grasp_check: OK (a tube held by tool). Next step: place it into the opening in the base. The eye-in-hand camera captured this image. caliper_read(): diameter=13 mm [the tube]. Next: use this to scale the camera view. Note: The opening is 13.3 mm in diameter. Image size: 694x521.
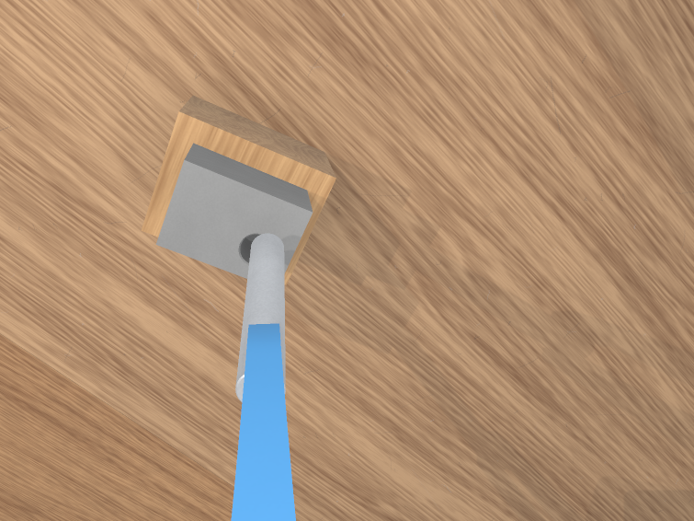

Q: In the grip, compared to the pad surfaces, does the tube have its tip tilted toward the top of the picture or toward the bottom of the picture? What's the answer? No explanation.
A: up

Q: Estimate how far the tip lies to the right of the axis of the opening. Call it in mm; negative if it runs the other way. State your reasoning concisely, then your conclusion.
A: Tip at (267, 249), opening at (256, 250)
Gap along the axis ≈ 11.6 mm
Pushed straight in, it lands at (267, 238)
Its miss has a component of 11.1 px right
Scale that way ≈ 2.44 px/mm
Offset = 11.1 / 2.44 = 4.5 mm
So: 4.5

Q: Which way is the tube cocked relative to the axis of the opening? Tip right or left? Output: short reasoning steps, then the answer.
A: Tip at (267, 249)
50 mm back along its center line: (264, 314)
If it were straight, that would be at (268, 305)
The difference has a component of 4.4 px left
At about 3.18 px/mm, that's 4.4 / 3.18 = 1.4 mm
Its rear end leans asin(1.4 / 50) = 2° that way, so its tip points right
So: right

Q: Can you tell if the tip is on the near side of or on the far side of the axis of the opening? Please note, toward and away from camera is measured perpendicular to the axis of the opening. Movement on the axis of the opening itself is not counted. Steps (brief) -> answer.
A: Tip at (267, 249), opening at (256, 250)
Gap along the axis ≈ 11.6 mm
Pushed straight in, it lands at (267, 238)
Its miss has a component of 11.5 px to the near side
Scale that way ≈ 2.33 px/mm
Offset = 11.5 / 2.33 = 4.9 mm
So: near side

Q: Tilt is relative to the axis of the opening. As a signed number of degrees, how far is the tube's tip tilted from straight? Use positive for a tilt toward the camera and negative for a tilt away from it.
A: +4°

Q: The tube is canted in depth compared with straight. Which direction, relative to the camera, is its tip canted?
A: Toward the camera
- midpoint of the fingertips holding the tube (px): (265, 360)
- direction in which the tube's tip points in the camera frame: [0.03, -0.54, 0.84]
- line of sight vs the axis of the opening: 21°
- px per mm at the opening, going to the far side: 2.3
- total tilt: 4°
